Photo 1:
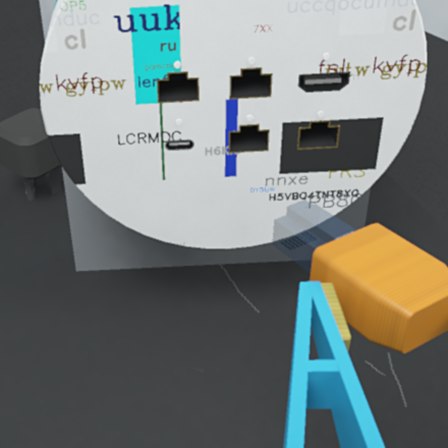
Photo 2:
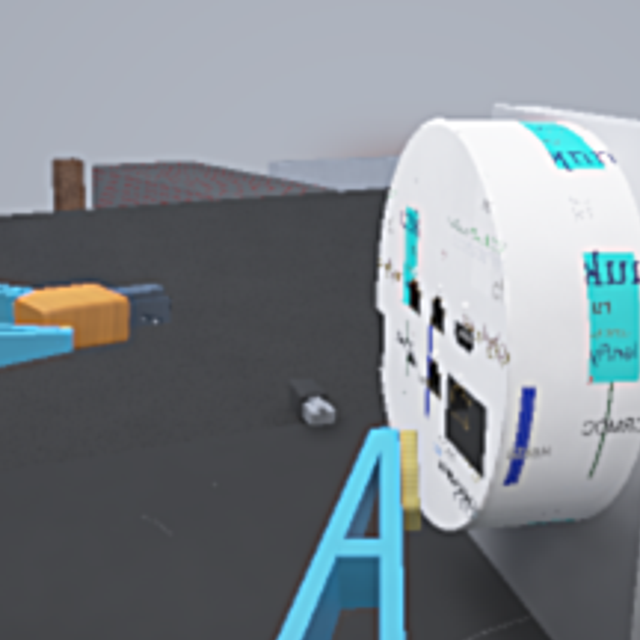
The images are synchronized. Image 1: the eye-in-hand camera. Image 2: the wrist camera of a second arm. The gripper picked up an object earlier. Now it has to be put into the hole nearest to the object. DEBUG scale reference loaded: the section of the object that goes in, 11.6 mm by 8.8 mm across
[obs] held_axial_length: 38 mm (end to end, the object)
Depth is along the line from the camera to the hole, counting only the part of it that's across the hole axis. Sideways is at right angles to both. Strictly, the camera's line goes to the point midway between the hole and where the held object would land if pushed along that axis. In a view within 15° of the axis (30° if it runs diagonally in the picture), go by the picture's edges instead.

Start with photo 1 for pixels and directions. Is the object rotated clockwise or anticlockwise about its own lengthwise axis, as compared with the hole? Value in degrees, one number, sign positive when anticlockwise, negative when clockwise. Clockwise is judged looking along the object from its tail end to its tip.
-2
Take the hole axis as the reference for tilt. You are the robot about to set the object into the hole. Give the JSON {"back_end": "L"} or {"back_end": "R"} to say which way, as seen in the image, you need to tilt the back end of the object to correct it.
{"back_end": "L"}
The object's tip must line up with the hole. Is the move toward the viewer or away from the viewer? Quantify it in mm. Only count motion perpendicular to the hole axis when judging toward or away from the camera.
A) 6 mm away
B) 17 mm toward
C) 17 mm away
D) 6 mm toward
A
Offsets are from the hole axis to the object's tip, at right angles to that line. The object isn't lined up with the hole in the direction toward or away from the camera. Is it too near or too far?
Too near
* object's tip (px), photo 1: (293, 223)
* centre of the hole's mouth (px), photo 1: (250, 86)
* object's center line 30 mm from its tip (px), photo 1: (399, 297)
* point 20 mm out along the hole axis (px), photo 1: (260, 116)
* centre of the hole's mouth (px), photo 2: (437, 316)
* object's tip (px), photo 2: (159, 305)
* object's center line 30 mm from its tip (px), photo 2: (58, 319)
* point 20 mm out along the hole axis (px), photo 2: (371, 319)
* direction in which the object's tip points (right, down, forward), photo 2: [0.69, -0.12, 0.71]
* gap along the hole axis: 80 mm
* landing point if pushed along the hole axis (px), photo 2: (436, 297)
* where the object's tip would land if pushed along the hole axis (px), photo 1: (245, 70)
